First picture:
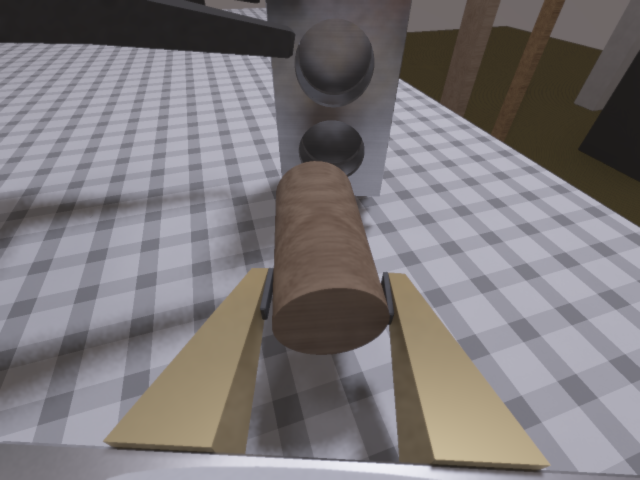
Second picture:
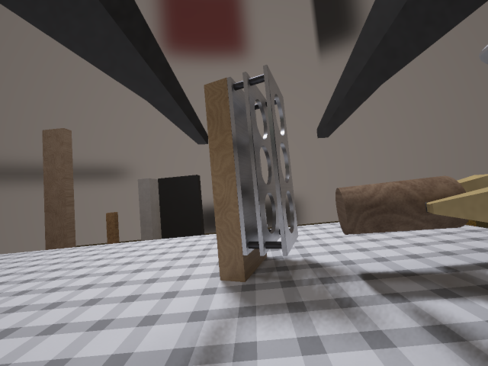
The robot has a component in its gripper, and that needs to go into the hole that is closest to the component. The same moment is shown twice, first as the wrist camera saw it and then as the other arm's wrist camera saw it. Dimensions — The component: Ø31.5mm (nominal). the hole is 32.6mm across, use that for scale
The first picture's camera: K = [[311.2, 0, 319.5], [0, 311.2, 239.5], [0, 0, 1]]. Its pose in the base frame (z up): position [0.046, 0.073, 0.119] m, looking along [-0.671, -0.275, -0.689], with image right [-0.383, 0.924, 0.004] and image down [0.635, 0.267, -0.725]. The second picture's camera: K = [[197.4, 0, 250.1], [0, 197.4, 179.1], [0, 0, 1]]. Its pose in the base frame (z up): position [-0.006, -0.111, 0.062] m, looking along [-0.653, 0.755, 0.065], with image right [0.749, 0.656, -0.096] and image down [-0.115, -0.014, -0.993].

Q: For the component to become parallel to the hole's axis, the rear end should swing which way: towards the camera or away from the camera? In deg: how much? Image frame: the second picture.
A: towards, 7°
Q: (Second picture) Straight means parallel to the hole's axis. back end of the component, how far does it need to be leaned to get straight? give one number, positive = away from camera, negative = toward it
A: -7°
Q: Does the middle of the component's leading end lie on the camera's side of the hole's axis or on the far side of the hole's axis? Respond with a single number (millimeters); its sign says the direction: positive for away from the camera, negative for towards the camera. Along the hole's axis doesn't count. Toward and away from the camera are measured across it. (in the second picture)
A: -6.3
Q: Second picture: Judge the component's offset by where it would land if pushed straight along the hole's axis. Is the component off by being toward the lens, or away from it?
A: Toward the lens, 6.3 mm.
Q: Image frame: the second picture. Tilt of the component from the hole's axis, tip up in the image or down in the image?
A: down
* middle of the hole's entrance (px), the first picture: (331, 153)
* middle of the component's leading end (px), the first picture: (314, 195)
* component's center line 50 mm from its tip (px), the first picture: (326, 291)
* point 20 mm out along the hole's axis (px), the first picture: (330, 174)
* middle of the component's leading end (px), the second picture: (340, 210)
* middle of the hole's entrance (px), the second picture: (290, 211)
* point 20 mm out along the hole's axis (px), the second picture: (317, 210)
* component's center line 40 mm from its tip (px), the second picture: (408, 204)
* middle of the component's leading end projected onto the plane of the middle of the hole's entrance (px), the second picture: (288, 213)
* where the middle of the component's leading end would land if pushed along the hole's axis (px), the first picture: (318, 153)
